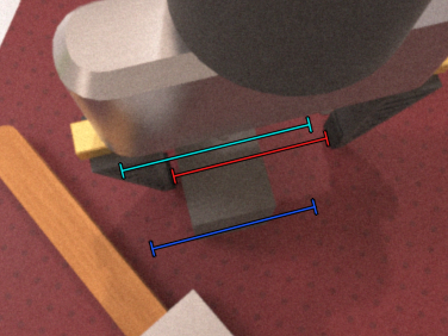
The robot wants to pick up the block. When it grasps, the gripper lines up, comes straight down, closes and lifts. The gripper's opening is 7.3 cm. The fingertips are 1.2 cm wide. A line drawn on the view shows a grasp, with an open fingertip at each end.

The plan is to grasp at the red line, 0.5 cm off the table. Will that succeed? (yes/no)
yes
